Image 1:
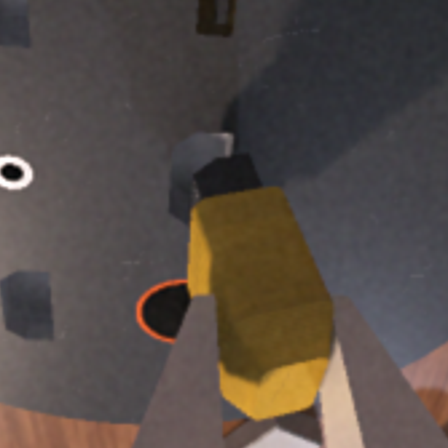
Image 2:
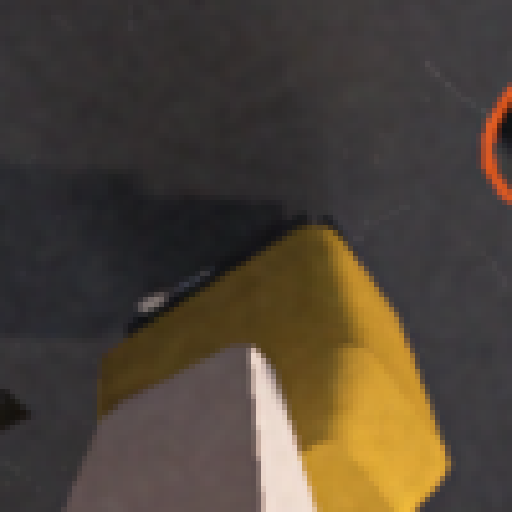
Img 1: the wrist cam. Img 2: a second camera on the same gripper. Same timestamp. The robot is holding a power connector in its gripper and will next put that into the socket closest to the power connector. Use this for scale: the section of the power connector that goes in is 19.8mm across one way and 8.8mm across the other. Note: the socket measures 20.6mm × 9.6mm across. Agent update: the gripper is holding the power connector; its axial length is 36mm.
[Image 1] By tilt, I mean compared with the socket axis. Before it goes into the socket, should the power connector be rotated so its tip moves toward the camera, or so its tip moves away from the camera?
It should be rotated so its tip moves away from the camera.
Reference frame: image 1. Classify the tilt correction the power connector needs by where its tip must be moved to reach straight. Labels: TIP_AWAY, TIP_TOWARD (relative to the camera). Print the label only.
TIP_AWAY
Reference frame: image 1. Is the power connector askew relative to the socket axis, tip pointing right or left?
left
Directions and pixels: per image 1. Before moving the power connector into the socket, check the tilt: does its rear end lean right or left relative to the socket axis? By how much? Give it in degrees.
14 degrees right
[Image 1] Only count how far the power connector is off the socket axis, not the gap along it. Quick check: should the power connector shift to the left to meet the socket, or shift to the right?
It should shift to the left.
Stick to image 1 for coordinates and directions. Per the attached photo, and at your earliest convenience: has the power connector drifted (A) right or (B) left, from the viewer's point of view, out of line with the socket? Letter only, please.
A
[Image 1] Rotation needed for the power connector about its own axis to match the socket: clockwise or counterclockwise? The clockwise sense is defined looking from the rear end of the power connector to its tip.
clockwise
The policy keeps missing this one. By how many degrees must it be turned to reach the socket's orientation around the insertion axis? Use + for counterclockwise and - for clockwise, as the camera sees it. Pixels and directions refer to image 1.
-3°
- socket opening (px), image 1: x=198, y=182
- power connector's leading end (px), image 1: x=216, y=197
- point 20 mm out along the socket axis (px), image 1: x=201, y=267
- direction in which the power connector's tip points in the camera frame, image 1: [-0.28, -0.78, 0.56]
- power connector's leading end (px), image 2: x=241, y=302
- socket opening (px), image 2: x=255, y=292
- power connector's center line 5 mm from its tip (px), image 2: x=245, y=327
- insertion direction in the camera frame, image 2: [-0.03, -0.70, 0.72]
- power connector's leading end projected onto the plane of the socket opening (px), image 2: x=238, y=274
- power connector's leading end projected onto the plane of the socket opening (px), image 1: x=216, y=182
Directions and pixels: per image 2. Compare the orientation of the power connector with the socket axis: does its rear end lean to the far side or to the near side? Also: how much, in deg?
17 degrees to the near side
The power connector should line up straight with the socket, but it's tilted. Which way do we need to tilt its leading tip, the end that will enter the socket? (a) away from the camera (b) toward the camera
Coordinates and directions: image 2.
b
